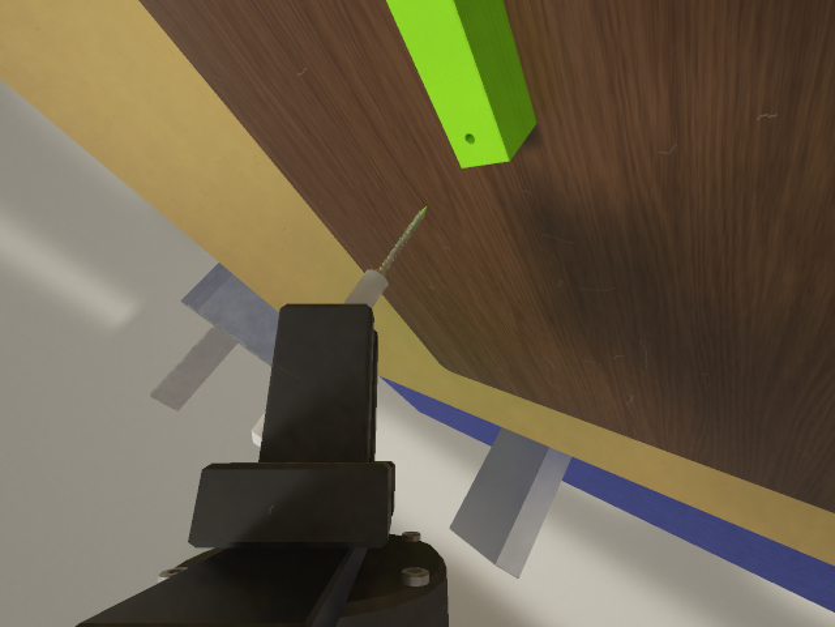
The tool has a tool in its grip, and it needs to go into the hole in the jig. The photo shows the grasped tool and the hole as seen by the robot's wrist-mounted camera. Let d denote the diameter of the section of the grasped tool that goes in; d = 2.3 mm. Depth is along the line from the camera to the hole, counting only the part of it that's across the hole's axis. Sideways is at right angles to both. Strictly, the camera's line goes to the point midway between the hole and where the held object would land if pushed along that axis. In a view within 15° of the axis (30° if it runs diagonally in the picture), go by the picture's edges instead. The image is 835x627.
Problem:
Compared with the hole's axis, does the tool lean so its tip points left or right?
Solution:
Left
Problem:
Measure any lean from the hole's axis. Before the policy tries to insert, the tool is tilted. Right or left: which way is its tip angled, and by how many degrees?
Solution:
Left, 2 degrees
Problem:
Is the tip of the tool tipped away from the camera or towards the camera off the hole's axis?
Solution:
Away
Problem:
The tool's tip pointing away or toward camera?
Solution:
away
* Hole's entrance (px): [469, 139]
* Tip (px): [426, 206]
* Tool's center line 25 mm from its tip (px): [388, 262]
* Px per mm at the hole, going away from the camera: 2.2
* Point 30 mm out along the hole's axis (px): [425, 194]
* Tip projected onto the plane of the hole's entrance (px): [476, 143]
